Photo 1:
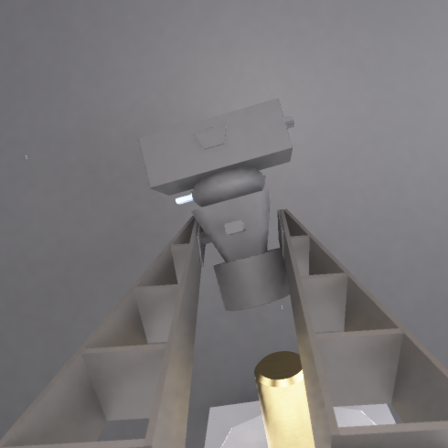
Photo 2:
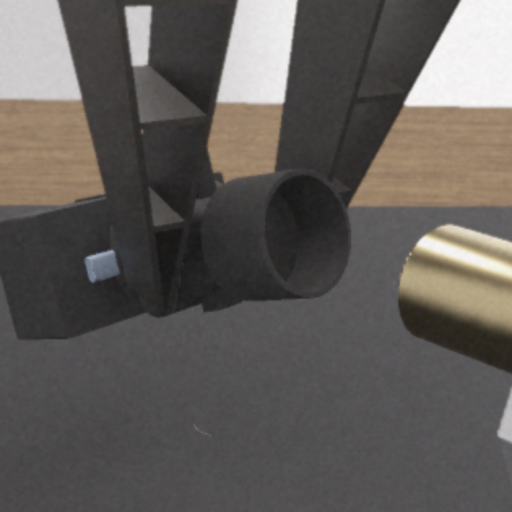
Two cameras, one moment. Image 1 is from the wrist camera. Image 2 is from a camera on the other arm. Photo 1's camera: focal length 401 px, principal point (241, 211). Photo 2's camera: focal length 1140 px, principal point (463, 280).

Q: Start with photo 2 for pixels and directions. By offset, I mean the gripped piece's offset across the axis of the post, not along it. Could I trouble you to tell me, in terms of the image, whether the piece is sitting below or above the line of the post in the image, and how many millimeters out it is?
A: Above, 1.0 mm

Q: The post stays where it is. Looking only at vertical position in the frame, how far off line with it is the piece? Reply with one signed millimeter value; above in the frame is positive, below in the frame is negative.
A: +1.0 mm

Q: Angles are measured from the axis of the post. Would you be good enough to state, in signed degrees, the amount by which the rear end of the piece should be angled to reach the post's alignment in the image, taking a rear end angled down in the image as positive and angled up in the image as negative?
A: -18°

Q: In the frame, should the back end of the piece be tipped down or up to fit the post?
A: up

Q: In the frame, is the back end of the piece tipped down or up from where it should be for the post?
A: down

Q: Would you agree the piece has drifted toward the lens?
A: Yes

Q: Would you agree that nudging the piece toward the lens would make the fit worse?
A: Yes
